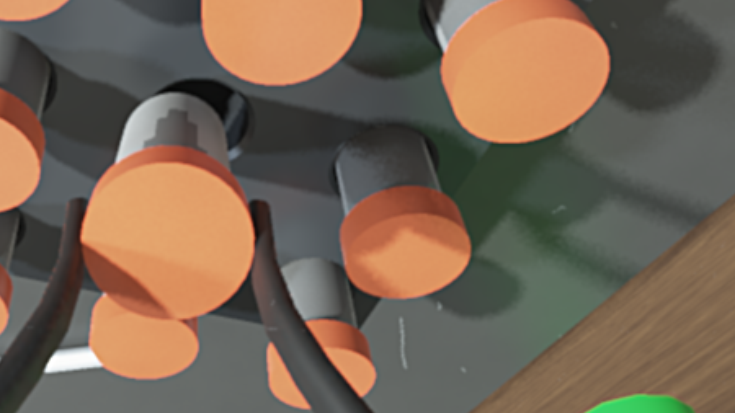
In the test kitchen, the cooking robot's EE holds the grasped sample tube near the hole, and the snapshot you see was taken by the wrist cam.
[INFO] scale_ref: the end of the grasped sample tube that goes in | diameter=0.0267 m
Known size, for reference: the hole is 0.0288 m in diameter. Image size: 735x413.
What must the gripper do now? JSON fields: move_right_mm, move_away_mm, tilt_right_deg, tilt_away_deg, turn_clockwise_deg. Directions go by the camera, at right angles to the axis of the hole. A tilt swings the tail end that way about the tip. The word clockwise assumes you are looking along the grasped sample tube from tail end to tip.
{"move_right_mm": 6.5, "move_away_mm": 7.9, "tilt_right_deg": 0, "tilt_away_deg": 22, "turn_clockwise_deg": 0}
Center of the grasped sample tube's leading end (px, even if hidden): (174, 142)
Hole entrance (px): (198, 124)
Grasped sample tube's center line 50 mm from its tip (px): (169, 213)
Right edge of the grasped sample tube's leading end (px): (220, 142)
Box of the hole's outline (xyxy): [148, 82, 249, 163]
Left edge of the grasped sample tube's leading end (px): (128, 142)
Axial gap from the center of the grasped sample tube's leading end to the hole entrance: 18.1 mm
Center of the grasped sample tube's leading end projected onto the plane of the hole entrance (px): (175, 101)
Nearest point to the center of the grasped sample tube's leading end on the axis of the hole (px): (199, 165)
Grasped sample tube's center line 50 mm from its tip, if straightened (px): (171, 286)
